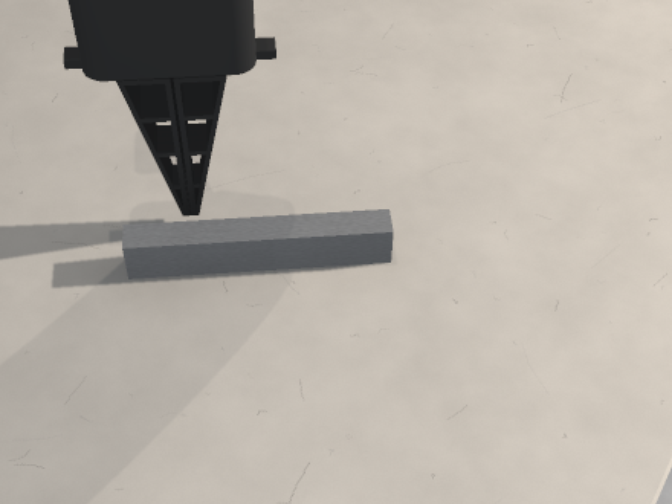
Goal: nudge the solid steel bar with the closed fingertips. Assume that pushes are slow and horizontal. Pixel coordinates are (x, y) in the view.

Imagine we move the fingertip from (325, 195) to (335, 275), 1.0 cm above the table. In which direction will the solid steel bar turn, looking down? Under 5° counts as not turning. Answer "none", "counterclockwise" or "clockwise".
clockwise

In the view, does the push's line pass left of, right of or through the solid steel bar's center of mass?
Right of it

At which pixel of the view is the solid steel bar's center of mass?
(259, 244)

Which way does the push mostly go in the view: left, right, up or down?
down
